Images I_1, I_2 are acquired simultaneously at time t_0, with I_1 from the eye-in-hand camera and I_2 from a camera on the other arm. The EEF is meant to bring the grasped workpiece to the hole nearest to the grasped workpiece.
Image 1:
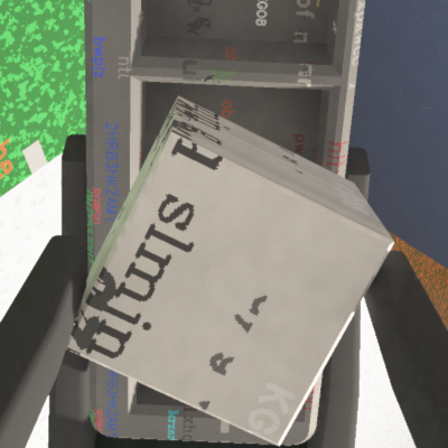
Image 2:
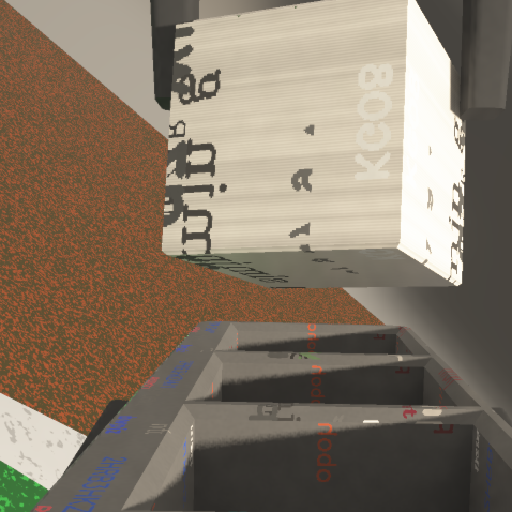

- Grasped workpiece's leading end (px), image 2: (322, 271)
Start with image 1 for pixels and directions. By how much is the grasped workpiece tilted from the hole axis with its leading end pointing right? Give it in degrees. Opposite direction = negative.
-2
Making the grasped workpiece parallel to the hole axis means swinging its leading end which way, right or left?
Right
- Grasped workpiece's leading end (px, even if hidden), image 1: (222, 224)
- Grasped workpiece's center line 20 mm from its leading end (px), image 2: (326, 167)
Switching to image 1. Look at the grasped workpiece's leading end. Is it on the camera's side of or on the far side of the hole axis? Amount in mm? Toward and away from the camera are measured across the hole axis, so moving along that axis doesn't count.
2.2 mm to the far side
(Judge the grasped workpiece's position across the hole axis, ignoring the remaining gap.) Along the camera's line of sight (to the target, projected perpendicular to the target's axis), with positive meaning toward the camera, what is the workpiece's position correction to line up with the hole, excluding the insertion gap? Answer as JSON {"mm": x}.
{"mm": 2.2}
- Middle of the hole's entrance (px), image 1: (230, 174)
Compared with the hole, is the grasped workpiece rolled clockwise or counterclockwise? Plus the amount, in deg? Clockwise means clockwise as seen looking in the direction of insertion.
24° clockwise
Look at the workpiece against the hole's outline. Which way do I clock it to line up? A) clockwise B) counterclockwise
B
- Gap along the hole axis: 20.1 mm
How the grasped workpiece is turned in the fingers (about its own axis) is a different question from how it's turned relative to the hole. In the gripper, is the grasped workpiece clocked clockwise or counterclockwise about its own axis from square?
Clockwise
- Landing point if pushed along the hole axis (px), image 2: (319, 377)
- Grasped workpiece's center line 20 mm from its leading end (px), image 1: (224, 254)
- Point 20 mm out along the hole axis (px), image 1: (230, 215)
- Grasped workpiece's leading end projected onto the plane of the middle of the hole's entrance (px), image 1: (222, 182)
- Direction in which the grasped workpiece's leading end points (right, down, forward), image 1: [-0.02, -0.18, 0.98]
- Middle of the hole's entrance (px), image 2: (327, 375)
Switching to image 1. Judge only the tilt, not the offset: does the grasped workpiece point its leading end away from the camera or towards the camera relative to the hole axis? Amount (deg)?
13° away
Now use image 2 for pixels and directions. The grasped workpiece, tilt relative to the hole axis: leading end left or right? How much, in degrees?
1° left
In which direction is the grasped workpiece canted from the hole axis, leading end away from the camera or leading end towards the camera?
Towards
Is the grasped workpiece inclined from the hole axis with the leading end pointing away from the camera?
No
